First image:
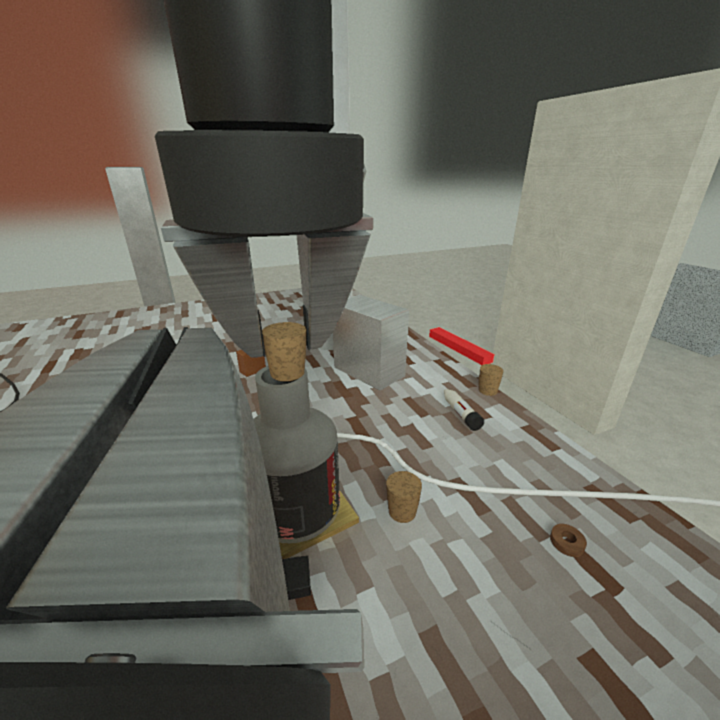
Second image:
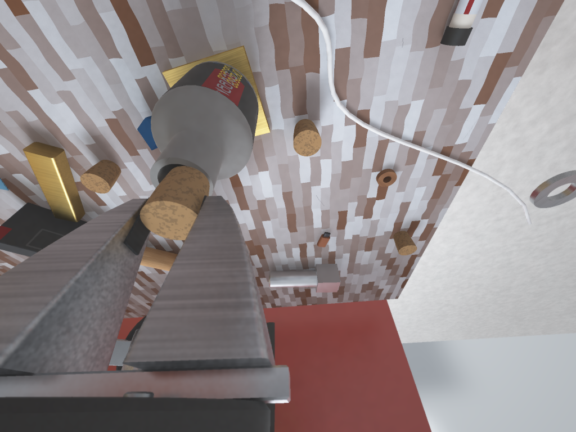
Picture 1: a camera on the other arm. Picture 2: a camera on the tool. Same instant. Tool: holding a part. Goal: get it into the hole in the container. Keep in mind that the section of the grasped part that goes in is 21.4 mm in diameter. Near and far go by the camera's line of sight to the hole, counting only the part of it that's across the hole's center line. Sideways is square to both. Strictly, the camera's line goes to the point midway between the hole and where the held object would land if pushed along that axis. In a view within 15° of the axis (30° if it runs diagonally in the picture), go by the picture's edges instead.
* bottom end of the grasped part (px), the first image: (287, 372)
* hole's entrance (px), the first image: (281, 374)
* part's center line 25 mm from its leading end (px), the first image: (284, 330)
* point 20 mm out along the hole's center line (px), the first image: (277, 341)
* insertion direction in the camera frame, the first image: [0.00, 0.89, 0.46]
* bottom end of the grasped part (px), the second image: (189, 182)
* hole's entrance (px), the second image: (182, 183)
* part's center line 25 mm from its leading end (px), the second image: (172, 221)
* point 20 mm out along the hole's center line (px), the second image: (167, 213)
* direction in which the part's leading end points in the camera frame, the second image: [-0.05, -0.72, 0.70]
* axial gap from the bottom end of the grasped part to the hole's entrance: 0.3 mm
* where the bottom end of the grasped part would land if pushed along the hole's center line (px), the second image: (189, 182)
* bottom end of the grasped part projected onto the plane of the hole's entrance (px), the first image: (287, 373)
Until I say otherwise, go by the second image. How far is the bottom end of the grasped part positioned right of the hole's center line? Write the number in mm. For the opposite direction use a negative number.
2.4
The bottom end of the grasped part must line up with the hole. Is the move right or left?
left
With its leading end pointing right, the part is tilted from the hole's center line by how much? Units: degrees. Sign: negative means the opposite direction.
-1
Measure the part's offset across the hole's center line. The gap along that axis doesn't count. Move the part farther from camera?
Yes
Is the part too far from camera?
No
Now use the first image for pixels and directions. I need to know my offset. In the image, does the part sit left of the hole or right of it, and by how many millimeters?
Right of it, 3.4 mm
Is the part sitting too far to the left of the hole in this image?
No
